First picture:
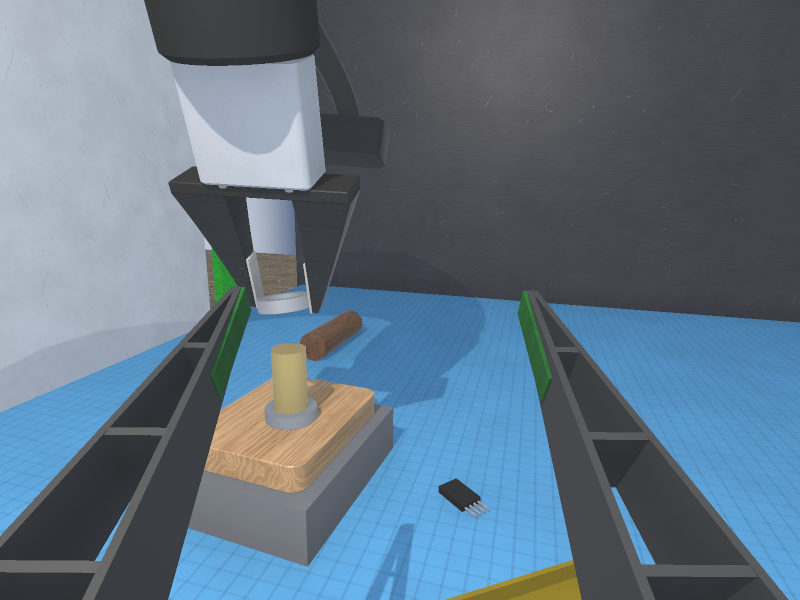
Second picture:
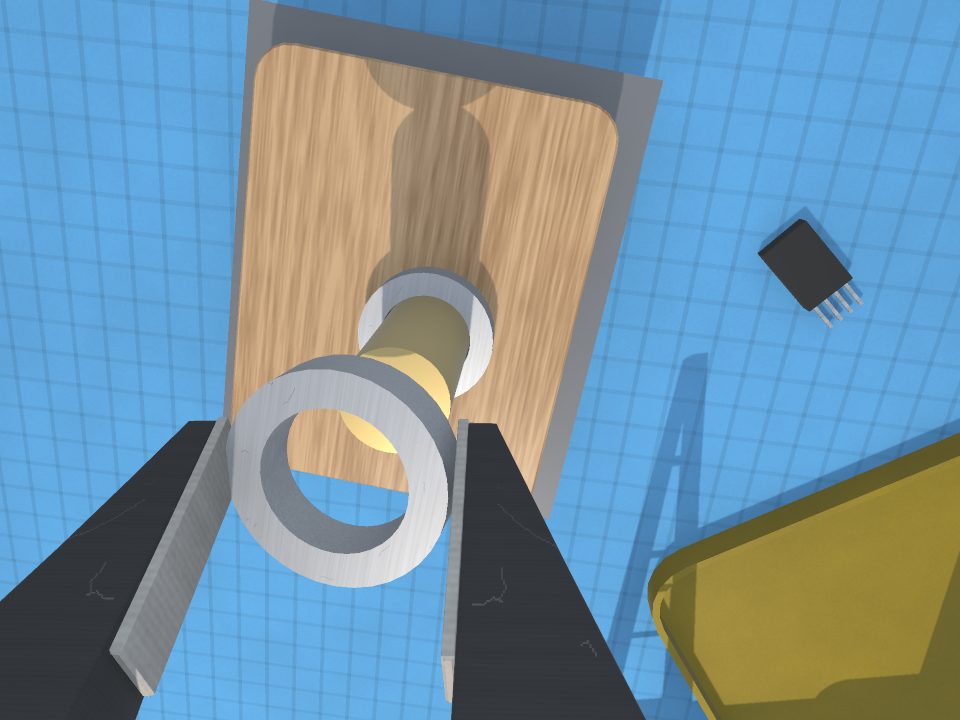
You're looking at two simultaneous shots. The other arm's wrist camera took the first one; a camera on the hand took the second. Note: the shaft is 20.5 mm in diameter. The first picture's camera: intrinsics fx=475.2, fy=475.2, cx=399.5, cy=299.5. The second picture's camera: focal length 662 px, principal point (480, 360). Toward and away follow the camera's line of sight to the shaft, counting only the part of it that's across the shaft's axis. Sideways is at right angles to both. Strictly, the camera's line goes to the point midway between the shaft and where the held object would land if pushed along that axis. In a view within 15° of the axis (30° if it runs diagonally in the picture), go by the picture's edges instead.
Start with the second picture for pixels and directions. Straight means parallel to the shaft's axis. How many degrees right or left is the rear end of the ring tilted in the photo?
8.3° left.
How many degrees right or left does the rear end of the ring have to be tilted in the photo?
8.3° right.
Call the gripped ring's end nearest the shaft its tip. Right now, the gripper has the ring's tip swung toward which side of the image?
Right
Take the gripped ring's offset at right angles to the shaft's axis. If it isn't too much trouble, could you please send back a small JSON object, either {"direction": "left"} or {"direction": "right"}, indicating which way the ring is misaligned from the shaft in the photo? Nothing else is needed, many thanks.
{"direction": "left"}
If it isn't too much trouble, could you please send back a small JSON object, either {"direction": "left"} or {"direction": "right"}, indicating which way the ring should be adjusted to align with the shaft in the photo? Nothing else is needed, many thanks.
{"direction": "right"}
